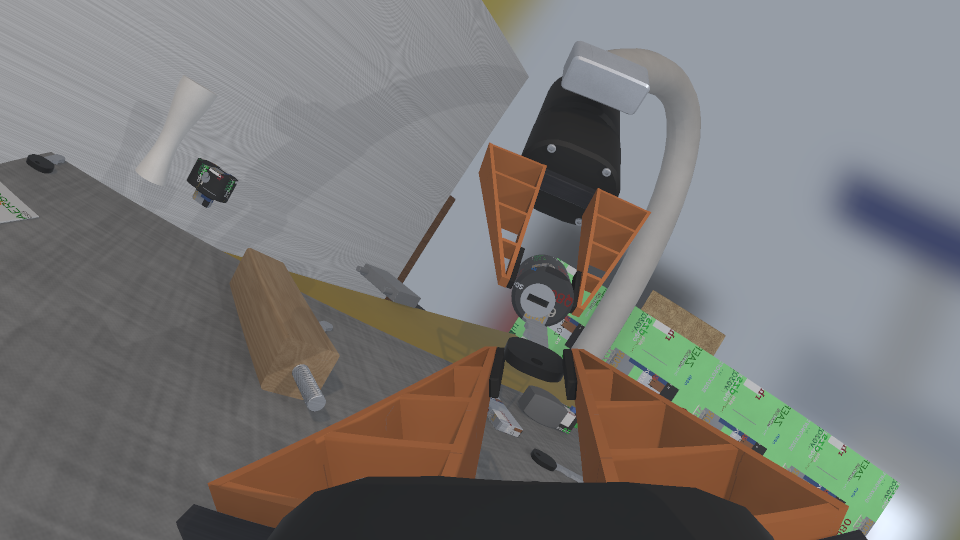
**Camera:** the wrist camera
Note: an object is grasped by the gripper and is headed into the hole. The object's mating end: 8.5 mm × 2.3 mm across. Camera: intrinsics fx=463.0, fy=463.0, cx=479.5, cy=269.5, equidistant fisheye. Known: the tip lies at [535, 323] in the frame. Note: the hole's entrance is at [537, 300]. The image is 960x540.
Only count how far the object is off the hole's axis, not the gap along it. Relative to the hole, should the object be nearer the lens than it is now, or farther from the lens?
Nearer
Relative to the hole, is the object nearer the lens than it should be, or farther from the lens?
Farther
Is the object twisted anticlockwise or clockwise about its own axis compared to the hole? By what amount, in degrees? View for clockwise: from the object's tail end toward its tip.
Anticlockwise, 1.3 degrees
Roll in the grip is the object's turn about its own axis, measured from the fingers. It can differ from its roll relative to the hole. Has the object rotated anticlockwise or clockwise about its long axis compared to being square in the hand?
Clockwise
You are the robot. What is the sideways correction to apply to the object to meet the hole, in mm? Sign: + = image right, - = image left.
+1 mm
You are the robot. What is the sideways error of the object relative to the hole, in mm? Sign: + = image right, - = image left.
-1 mm
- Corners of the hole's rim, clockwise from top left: [529, 293], [549, 302], [546, 308], [526, 299]
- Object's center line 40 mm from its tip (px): [534, 364]
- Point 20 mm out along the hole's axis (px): [538, 314]
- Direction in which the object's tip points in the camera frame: [0.12, -0.19, 0.97]
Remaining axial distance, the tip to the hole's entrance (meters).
Can't tell exactly when looking along the axis: roughly 0.006 to 0.026 m. A side view would settle it.
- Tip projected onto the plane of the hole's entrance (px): [535, 307]
